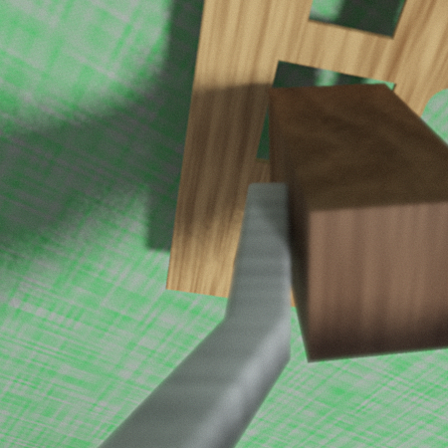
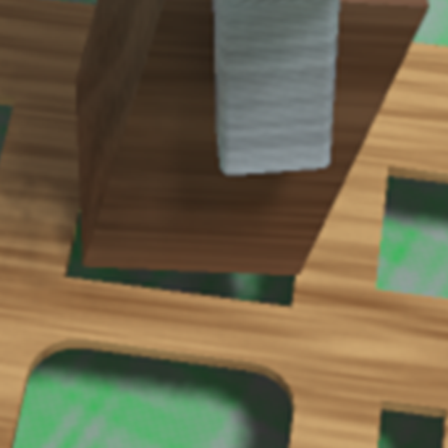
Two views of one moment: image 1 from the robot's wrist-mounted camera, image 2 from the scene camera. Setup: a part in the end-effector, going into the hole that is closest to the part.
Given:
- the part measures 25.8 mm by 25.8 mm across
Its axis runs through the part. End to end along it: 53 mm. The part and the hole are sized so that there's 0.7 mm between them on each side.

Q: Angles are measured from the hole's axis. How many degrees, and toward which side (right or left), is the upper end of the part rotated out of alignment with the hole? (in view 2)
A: 10° to the right

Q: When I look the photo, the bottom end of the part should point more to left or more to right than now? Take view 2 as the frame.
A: right

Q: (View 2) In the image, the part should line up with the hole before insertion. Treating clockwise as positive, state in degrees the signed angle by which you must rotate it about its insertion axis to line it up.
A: +12°

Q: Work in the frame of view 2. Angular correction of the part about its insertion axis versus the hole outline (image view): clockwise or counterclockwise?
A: clockwise

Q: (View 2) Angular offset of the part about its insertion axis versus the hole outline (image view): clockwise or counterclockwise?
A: counterclockwise

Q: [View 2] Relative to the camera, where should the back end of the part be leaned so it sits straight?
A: Away from the camera

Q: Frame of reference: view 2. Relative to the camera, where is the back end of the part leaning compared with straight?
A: Toward the camera

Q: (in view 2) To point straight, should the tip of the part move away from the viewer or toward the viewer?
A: toward

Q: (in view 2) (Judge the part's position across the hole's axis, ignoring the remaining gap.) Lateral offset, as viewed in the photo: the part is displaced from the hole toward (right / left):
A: Left

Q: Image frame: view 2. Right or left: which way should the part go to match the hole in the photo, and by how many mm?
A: Right, 1.1 mm

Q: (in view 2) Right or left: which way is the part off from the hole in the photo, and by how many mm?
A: Left, 1.1 mm
